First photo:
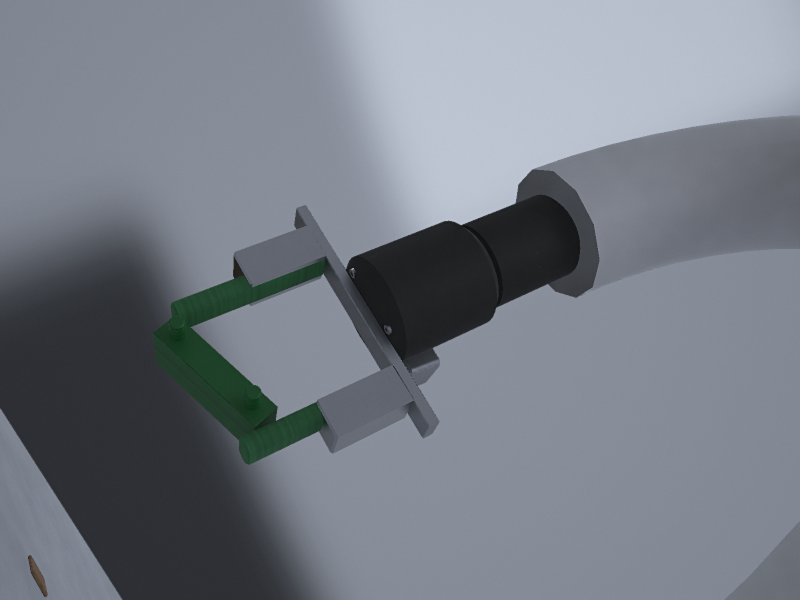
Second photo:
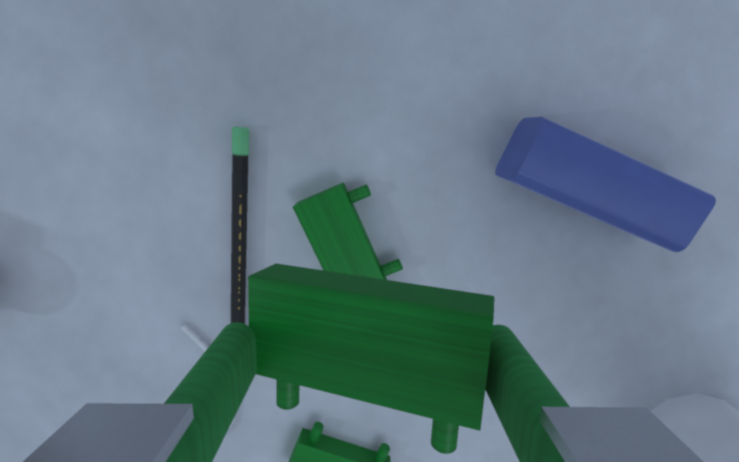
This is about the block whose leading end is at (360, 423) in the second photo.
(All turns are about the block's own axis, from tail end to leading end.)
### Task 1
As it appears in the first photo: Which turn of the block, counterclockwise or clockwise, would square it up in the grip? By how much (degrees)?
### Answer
18 degrees clockwise

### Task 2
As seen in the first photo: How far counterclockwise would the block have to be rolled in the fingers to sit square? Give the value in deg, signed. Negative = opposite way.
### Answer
-18

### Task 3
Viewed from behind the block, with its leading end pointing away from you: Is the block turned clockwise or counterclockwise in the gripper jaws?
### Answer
clockwise
